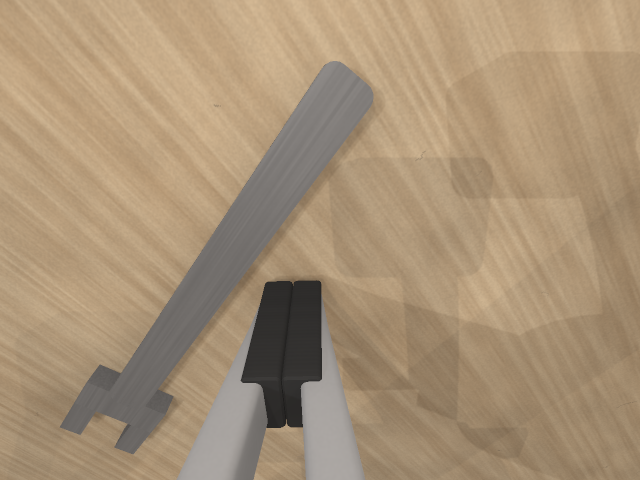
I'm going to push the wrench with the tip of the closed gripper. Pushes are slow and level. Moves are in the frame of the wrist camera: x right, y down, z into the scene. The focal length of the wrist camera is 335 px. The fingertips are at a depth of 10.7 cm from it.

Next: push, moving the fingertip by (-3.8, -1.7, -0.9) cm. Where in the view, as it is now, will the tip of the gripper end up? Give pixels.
(164, 251)

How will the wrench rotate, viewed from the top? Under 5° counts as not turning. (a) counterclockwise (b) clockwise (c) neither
a
